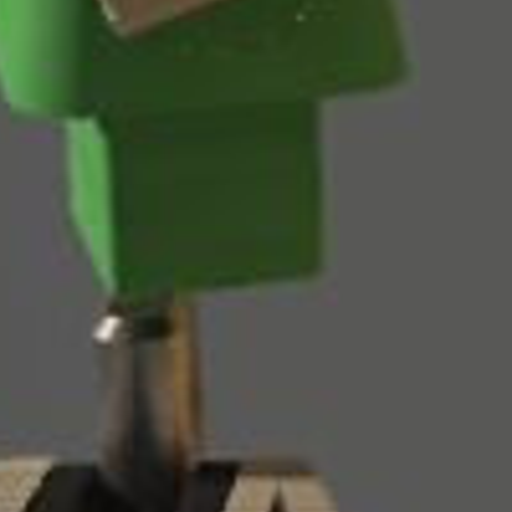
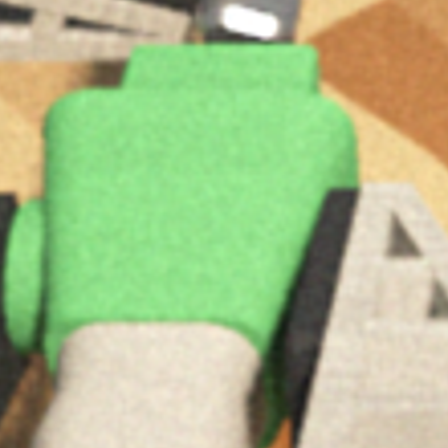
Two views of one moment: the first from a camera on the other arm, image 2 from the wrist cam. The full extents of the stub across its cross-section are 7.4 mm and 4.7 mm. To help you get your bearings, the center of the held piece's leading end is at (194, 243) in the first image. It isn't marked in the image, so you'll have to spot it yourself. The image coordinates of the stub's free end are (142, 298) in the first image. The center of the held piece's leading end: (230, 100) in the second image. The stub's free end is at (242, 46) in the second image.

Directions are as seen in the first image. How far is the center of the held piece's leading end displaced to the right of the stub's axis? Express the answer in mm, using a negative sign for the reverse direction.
3
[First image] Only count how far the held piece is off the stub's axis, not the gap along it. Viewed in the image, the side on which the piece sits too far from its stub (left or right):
Right
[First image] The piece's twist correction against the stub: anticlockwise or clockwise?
The twist correction is clockwise.
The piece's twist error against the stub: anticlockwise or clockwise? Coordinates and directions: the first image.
The twist error is anticlockwise.
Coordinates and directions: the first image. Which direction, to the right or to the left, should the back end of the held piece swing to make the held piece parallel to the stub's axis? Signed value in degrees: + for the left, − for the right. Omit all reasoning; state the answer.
1
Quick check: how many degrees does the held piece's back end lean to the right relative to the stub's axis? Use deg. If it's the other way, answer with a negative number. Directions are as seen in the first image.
1
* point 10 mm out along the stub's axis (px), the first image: (130, 104)
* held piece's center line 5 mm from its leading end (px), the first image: (190, 147)
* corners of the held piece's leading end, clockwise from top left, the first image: (70, 211), (269, 190), (327, 278), (110, 303)
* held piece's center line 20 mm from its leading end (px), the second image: (183, 302)
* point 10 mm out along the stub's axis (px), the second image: (224, 136)
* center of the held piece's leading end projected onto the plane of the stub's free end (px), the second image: (235, 76)
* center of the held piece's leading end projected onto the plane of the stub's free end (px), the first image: (198, 296)
